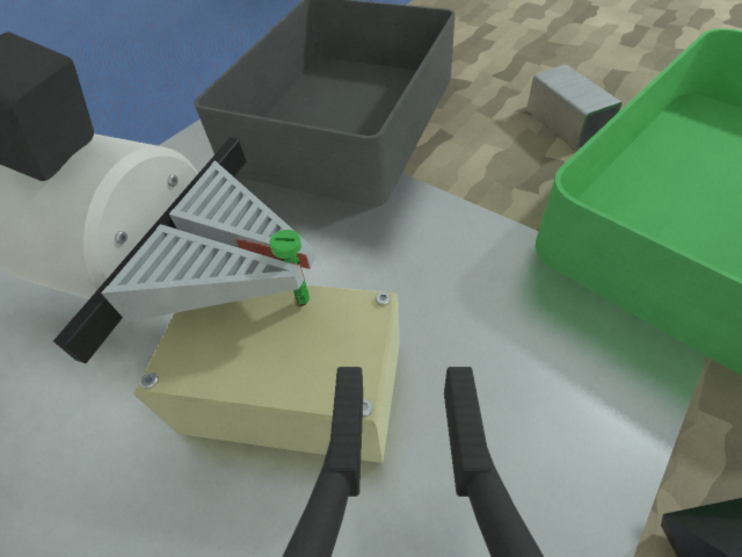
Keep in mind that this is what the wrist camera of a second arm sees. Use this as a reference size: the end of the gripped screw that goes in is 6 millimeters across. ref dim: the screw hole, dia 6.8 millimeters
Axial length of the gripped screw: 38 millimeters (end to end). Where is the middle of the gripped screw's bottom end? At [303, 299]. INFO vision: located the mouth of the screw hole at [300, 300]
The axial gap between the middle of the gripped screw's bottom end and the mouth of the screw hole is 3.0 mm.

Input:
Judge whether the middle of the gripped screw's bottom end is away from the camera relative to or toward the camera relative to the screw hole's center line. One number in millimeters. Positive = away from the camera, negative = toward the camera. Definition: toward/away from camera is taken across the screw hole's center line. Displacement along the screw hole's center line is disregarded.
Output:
-2.0
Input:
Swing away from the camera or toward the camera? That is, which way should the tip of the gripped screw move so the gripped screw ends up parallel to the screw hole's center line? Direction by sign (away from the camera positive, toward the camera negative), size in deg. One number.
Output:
0
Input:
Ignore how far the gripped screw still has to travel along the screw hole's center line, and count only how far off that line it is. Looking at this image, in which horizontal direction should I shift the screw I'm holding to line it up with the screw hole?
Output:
To the left.
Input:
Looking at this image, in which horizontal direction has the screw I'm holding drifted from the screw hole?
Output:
To the right.
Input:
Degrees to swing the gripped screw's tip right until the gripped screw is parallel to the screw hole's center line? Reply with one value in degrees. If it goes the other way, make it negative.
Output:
0
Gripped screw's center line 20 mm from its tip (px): [294, 270]
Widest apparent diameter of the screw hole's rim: 16 px
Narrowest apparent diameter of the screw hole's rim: 12 px
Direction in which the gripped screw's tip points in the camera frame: [0.06, 0.62, 0.78]
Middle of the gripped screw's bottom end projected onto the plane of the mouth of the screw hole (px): [304, 303]
